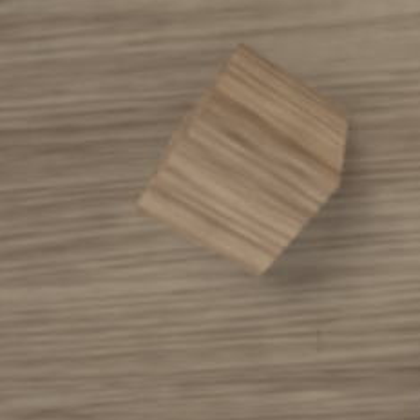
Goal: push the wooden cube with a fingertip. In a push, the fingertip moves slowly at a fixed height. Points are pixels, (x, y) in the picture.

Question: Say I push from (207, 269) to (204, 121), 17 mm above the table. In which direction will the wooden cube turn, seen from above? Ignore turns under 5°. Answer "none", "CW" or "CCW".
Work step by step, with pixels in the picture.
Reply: In the picture, it goes mostly up.
The center of mass is at (249, 156).
The push's line passes left of the center of mass.
Pushing up, left of the center of mass, turns it clockwise.
Answer: CW
